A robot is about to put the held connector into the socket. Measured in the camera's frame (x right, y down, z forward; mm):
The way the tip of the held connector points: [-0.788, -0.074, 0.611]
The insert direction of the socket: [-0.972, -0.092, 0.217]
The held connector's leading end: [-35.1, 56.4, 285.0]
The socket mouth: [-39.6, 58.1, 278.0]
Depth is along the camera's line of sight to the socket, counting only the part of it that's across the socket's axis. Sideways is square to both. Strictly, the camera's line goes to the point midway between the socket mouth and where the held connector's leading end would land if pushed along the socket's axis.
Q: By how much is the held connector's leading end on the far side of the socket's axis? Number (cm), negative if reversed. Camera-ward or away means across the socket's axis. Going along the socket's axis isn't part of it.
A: 0.7
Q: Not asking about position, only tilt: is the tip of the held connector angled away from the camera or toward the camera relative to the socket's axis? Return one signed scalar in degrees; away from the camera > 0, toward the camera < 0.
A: 24.6
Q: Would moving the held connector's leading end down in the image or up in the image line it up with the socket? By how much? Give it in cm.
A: down, 0.4 cm
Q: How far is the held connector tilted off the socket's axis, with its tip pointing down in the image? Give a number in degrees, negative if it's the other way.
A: -5.4
